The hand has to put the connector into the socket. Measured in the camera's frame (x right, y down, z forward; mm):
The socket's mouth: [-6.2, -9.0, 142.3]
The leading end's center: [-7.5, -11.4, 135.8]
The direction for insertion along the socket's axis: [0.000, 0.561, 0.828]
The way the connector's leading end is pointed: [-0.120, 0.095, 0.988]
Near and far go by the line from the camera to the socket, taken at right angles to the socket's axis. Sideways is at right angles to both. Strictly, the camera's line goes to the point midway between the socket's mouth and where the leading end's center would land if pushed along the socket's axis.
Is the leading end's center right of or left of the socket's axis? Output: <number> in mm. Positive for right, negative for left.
-1
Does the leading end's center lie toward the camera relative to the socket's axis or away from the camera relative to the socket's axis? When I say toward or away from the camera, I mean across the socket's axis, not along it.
toward
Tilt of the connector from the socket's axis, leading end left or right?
left
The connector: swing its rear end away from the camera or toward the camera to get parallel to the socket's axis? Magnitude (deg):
away, 29°
